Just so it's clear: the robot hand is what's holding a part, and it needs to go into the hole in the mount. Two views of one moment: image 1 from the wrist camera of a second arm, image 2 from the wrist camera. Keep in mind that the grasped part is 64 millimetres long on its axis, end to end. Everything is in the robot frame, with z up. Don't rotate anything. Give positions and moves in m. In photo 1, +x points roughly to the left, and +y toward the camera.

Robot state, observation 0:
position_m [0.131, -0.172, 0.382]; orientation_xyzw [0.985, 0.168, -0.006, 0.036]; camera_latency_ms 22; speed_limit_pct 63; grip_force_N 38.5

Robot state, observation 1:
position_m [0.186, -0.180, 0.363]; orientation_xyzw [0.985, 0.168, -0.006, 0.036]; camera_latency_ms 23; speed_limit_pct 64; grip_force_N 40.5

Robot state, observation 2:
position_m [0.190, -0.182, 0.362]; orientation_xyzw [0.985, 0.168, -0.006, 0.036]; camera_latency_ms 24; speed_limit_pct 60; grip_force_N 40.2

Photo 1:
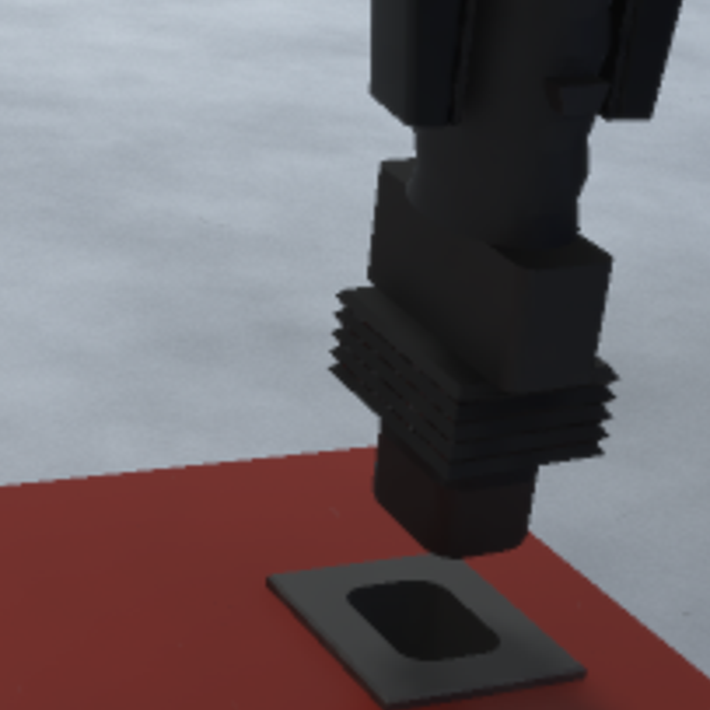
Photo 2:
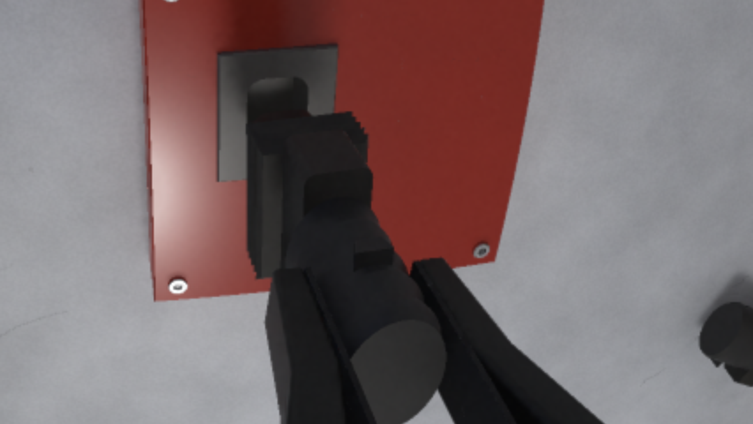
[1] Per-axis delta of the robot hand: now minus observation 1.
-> [0.004, -0.002, -0.001]
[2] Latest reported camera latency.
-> 24 ms
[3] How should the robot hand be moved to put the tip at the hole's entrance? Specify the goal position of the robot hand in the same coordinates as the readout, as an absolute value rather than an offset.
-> [0.191, -0.181, 0.350]
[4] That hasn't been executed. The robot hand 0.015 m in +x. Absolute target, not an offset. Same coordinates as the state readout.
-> [0.205, -0.182, 0.362]
